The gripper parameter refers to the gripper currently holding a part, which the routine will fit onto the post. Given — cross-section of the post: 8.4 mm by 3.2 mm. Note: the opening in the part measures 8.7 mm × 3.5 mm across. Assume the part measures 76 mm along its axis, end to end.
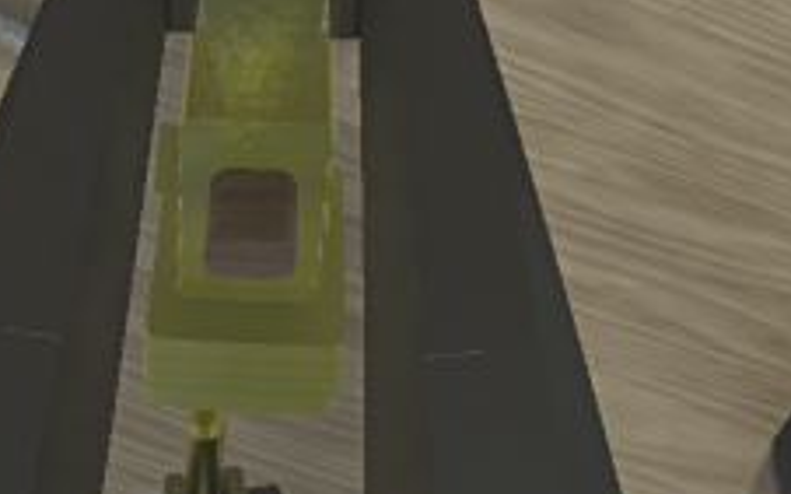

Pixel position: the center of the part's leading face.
[245, 319]
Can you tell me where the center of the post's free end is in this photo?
[208, 398]
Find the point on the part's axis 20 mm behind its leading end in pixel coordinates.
[255, 152]
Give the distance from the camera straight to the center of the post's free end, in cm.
13.2 cm
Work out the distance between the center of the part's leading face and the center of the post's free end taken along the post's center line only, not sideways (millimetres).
12
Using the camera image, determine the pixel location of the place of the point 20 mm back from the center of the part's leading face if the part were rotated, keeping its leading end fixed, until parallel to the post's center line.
[255, 152]
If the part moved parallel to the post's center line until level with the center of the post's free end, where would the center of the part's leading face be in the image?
[240, 400]
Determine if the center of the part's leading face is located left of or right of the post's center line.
Right
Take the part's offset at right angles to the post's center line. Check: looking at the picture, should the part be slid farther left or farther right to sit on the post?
Farther left
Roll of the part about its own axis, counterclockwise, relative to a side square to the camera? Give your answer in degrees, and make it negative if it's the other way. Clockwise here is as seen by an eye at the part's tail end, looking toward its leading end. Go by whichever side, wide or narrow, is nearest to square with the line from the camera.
0
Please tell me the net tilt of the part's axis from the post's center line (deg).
0
